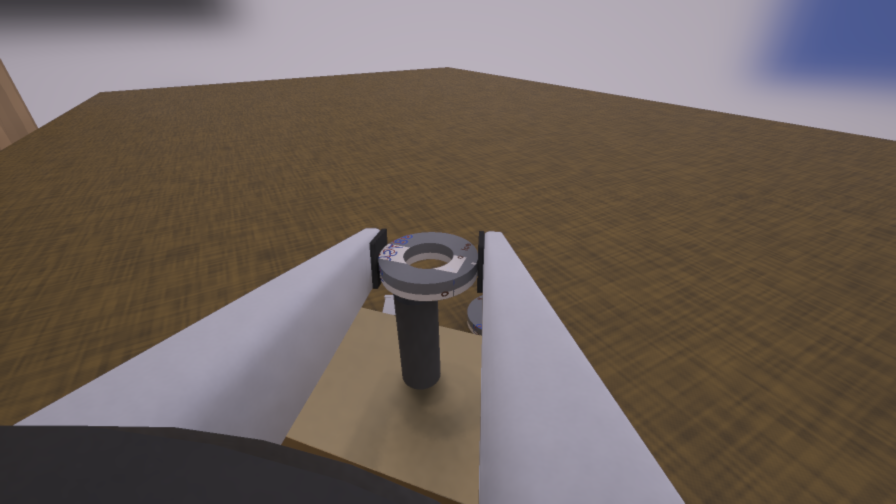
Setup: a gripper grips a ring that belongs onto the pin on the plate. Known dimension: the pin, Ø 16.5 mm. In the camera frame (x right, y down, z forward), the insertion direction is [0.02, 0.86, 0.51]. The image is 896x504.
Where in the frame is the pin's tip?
(415, 291)

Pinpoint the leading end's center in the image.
(429, 271)

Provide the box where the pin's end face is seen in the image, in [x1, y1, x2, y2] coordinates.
[393, 278, 437, 305]

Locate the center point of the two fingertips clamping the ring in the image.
(432, 251)

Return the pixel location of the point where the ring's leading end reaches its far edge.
(427, 247)

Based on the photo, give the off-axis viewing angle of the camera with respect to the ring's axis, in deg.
57

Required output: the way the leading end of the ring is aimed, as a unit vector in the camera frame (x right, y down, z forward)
[0.02, 0.86, 0.51]

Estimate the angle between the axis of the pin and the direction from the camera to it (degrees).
54

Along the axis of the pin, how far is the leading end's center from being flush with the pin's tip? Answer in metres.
0.0096 m

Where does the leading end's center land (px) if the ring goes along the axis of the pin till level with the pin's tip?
(430, 293)

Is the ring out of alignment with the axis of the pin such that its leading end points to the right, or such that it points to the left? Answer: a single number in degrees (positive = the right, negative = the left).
0

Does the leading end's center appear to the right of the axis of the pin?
Yes

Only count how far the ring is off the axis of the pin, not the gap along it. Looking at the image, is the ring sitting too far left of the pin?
No

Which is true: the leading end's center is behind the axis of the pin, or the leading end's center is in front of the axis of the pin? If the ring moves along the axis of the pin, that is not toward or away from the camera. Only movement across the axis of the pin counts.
In front
